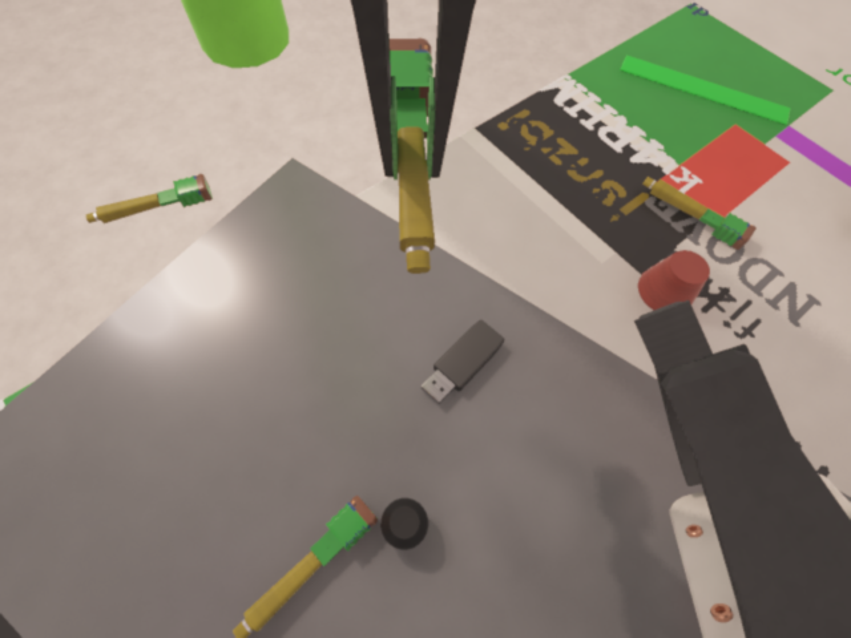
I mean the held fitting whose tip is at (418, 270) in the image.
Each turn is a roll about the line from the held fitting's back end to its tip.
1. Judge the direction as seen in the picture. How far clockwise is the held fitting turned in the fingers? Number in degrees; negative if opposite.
+1
